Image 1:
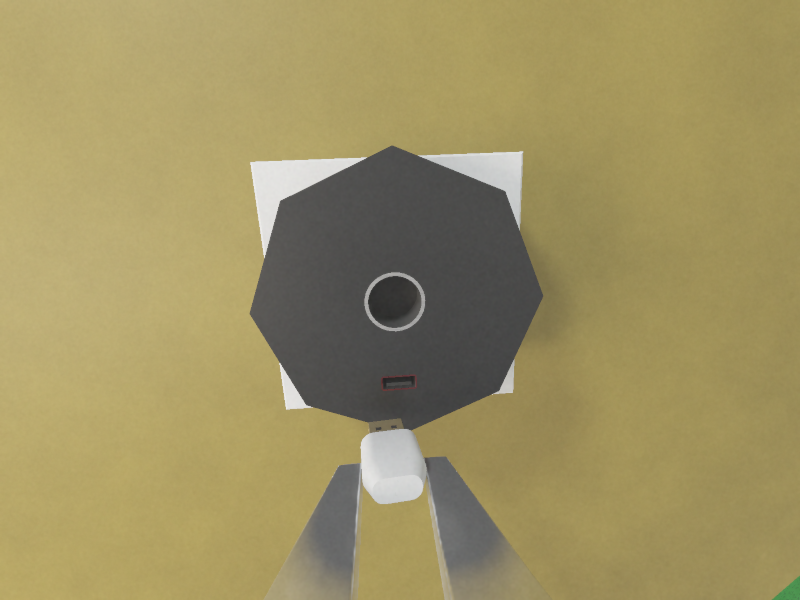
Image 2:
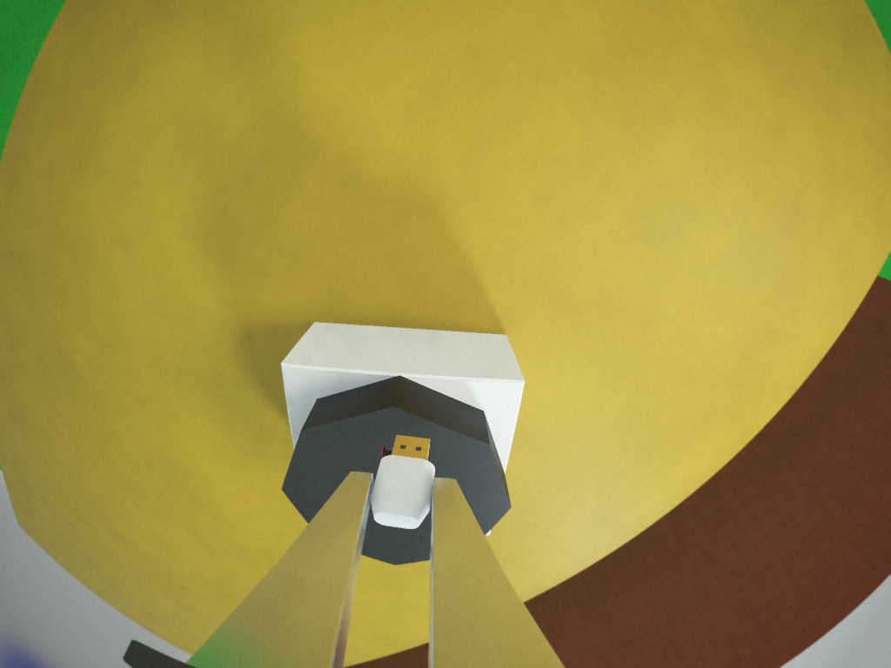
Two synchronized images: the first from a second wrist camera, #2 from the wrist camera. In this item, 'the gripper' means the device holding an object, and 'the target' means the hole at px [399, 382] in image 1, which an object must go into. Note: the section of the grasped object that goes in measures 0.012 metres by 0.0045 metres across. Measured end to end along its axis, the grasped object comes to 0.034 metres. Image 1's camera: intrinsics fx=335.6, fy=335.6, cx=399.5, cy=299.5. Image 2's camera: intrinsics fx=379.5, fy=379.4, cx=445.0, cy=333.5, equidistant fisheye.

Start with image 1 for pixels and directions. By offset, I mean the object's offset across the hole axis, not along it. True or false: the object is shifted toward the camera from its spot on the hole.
False

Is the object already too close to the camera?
No

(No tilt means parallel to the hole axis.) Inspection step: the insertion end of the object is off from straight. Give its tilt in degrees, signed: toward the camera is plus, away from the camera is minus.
-6.8°

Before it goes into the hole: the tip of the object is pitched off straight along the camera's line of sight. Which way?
Away from the lens

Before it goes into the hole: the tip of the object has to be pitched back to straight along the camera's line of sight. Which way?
Toward the lens

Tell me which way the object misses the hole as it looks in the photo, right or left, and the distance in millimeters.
Left, 6 millimeters

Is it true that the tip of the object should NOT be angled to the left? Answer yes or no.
yes

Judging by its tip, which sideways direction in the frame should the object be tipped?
Right

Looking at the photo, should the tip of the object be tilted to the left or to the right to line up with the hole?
To the right.
